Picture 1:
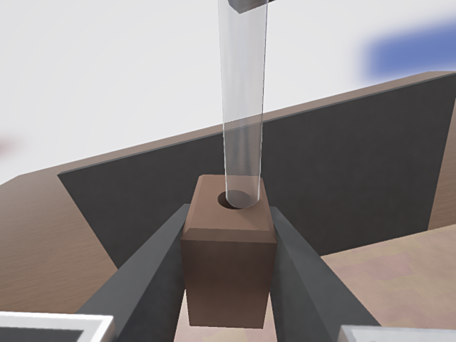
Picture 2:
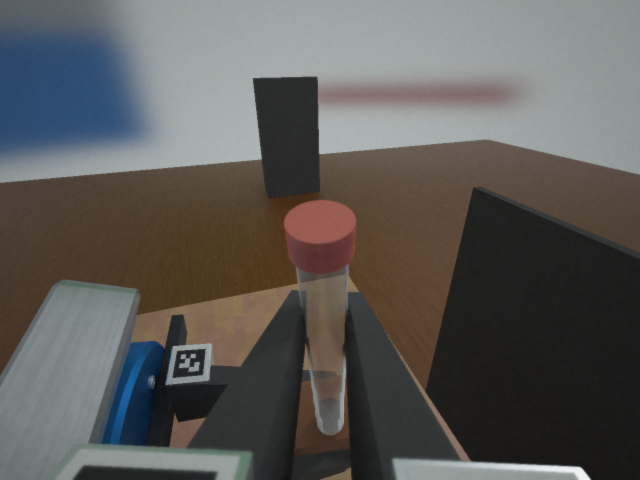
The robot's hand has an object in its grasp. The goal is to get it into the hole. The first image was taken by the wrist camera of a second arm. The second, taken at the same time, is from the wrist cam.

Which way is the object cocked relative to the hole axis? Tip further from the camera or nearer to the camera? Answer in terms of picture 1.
Further
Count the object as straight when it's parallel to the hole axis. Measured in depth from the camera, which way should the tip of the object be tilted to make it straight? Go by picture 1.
Toward the camera
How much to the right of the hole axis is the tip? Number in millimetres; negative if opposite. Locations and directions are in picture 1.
3.0
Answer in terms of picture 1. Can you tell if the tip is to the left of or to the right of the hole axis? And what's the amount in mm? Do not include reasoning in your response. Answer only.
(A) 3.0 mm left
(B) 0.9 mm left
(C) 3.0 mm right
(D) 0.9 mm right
C
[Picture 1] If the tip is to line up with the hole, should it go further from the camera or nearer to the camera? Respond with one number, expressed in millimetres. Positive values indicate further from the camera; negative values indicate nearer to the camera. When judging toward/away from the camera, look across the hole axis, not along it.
0.4
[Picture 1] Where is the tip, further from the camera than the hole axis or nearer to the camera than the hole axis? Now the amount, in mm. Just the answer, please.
0.4 mm nearer
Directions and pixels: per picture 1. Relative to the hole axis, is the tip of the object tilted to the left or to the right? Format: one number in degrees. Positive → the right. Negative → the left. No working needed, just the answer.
3
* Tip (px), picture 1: [242, 199]
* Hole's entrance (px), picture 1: [234, 199]
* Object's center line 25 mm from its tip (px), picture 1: [242, 133]
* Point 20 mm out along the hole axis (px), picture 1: [236, 147]
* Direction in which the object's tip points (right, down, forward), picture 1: [0.03, 0.87, 0.49]
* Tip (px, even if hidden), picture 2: [330, 420]
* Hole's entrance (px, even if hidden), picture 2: [329, 412]
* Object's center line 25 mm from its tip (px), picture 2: [328, 395]
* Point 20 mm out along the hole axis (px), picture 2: [331, 395]
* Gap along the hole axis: 0.5 mm
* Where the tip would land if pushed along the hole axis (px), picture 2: [330, 420]
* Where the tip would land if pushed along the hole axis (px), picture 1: [242, 200]
